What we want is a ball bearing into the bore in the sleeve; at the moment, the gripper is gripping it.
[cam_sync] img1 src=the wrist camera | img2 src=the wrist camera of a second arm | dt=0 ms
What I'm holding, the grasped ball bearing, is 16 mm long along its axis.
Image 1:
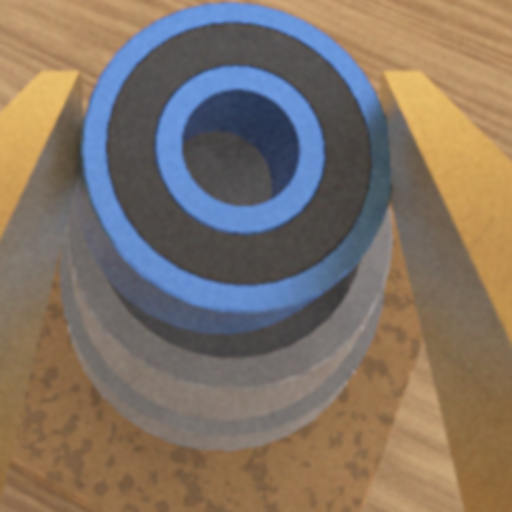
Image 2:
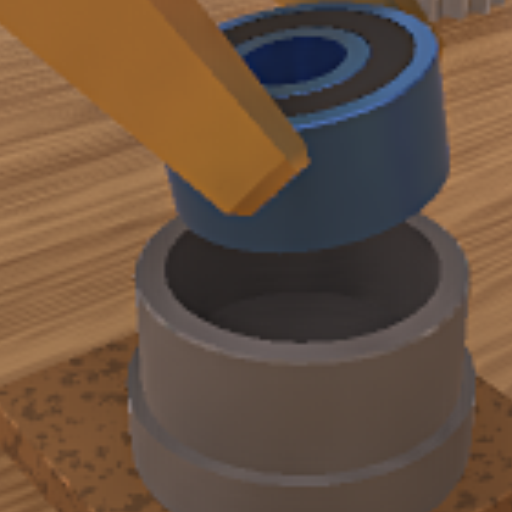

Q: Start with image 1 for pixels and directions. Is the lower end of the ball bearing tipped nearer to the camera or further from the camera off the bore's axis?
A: Further
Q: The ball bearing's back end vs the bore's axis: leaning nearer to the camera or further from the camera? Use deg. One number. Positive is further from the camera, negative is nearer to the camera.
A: -6
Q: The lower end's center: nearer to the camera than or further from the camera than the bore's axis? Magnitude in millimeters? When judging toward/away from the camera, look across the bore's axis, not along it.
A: 0.4 mm nearer
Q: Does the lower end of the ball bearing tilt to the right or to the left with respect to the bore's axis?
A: Left
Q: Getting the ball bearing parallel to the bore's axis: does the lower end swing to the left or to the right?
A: Right
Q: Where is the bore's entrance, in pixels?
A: (230, 218)
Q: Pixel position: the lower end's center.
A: (218, 183)
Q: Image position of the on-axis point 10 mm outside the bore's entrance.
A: (235, 189)
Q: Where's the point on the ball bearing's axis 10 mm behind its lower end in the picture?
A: (232, 161)
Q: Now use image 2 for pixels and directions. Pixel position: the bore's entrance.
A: (303, 263)
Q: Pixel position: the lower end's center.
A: (311, 174)
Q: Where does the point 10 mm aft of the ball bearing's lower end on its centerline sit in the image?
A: (299, 104)
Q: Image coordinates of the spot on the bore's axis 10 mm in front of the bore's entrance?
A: (304, 195)
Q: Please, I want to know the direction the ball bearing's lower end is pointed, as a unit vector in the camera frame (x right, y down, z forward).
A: [0.12, 0.84, 0.54]
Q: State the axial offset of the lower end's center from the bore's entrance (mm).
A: 11.9
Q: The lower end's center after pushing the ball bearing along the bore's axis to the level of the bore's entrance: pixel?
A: (310, 255)
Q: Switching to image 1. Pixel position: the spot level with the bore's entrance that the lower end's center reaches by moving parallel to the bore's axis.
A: (214, 218)
